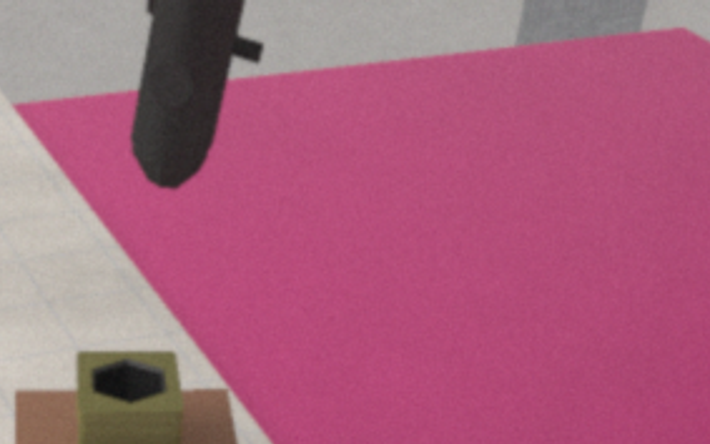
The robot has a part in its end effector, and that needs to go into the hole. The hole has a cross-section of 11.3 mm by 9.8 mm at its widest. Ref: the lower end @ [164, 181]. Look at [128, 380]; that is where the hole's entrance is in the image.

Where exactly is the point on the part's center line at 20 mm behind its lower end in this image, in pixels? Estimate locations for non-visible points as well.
[196, 22]
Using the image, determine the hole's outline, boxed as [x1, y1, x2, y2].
[94, 361, 162, 400]
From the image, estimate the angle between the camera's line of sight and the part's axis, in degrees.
68°
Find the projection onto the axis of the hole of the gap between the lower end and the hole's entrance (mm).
28.1 mm
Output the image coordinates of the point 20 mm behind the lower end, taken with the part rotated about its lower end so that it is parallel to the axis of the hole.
[168, 19]
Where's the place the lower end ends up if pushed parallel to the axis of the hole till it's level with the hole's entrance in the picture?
[158, 369]
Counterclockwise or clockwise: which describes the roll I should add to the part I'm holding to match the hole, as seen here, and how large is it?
Counterclockwise, 17°.
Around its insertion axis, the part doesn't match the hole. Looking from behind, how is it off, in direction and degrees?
Clockwise by 17°
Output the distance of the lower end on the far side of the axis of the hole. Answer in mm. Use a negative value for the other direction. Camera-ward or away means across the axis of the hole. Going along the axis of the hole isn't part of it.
3.3
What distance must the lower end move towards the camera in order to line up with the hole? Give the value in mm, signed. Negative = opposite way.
3.3
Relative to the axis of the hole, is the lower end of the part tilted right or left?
Left
